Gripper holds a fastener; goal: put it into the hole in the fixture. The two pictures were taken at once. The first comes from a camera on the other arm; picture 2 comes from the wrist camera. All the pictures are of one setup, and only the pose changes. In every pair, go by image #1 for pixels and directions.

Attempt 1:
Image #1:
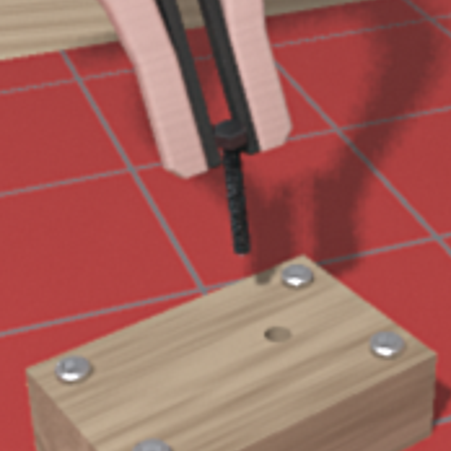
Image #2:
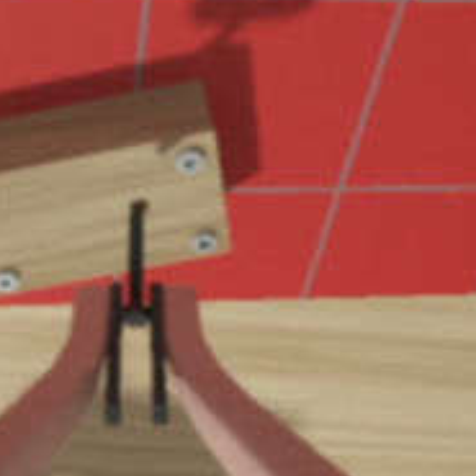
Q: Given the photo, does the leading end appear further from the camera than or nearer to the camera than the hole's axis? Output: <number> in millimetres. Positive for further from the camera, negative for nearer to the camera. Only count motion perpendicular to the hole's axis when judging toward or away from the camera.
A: +7
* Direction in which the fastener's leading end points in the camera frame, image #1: [0.10, 0.81, 0.58]

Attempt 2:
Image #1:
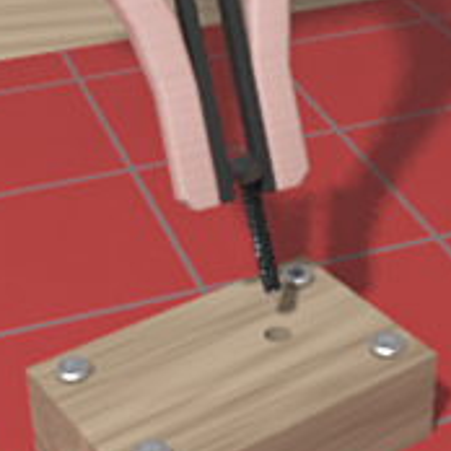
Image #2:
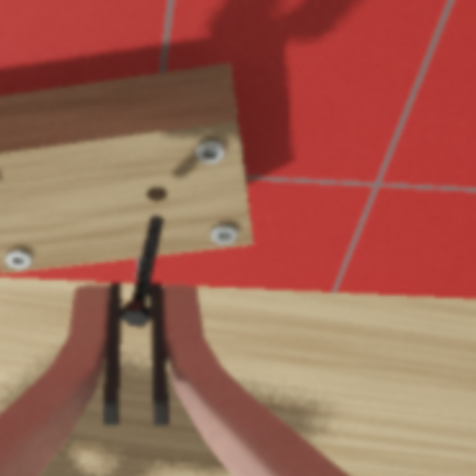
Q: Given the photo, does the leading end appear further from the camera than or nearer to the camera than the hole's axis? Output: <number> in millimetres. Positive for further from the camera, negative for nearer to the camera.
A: +1
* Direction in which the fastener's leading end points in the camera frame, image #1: [0.20, 0.84, 0.51]

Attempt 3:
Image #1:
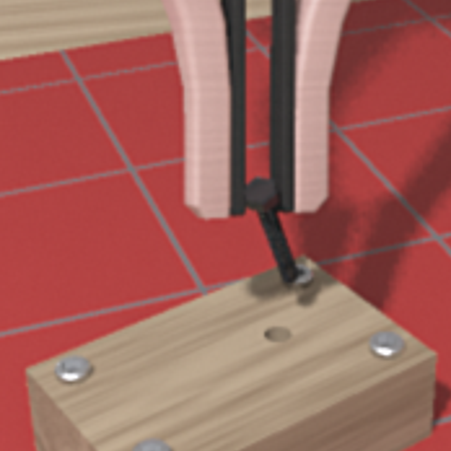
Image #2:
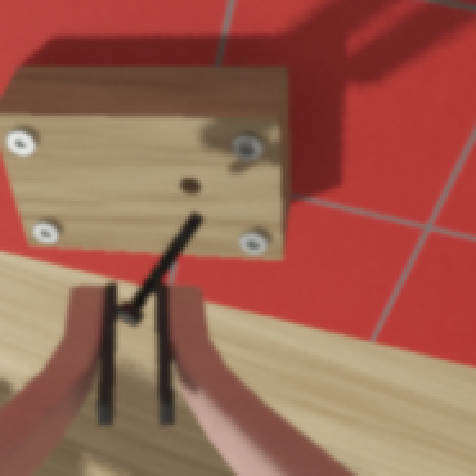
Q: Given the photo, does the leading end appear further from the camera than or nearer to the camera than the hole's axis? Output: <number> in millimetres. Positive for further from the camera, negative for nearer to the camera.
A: +3
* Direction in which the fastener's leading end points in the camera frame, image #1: [0.24, 0.59, 0.77]

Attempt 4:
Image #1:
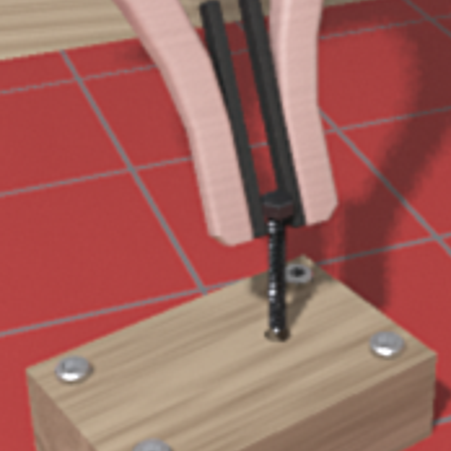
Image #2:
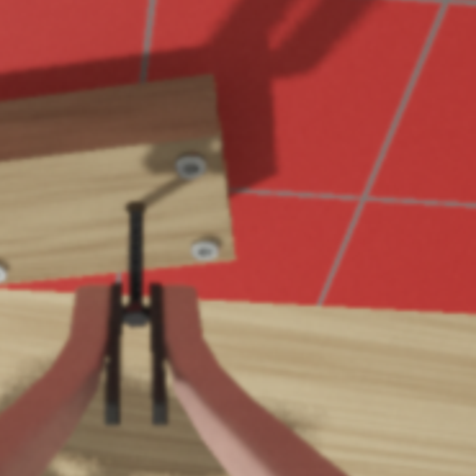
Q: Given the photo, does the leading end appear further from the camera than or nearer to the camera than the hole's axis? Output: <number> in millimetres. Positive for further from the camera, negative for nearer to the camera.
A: 0
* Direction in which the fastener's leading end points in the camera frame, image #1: [0.03, 0.87, 0.50]

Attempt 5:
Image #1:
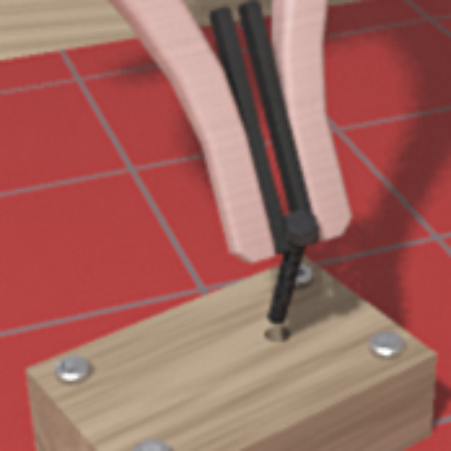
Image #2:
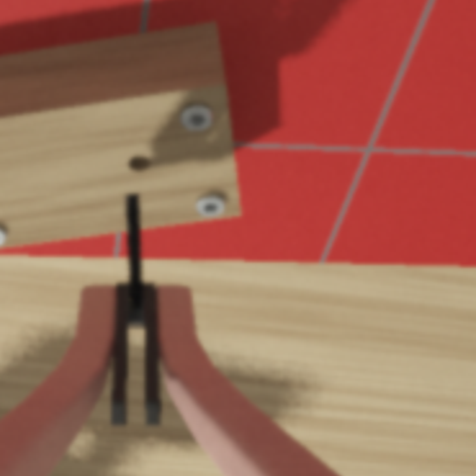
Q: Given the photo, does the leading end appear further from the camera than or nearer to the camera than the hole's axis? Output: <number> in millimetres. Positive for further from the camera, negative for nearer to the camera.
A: -3
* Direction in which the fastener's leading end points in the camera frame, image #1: [-0.12, 0.66, 0.74]
